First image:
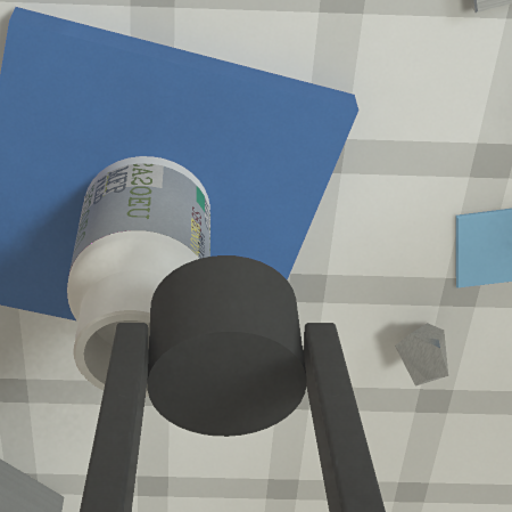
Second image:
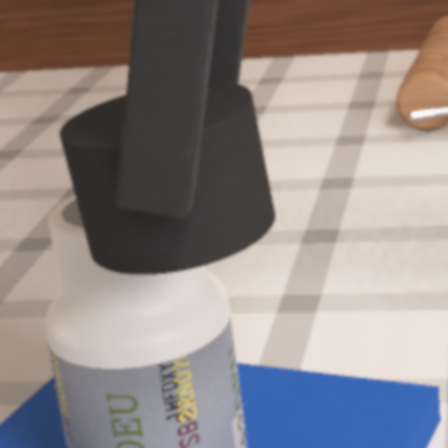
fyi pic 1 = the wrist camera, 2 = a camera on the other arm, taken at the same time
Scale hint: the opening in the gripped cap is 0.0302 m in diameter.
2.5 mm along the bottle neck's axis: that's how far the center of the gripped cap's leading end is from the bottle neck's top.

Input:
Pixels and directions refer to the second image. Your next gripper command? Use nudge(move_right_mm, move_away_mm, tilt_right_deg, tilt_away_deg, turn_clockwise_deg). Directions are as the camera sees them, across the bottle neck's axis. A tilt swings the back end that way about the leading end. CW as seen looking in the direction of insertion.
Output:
nudge(-10.8, 25.8, 5, 0, 0)
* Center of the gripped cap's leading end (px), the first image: (223, 308)
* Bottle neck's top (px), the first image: (132, 357)
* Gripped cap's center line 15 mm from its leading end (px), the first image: (225, 358)
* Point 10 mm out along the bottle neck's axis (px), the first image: (129, 387)
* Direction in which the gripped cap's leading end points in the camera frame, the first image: [-0.02, -0.64, 0.77]
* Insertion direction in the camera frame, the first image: [0.00, -0.57, 0.82]
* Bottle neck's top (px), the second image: (121, 205)
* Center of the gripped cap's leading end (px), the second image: (183, 233)
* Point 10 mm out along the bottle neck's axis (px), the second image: (113, 158)
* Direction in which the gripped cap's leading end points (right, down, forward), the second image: [0.17, 0.92, 0.36]
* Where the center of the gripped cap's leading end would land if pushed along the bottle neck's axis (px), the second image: (185, 245)
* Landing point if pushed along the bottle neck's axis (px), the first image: (223, 301)
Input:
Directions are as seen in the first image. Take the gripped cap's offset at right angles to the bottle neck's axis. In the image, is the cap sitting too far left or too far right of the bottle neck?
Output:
Right
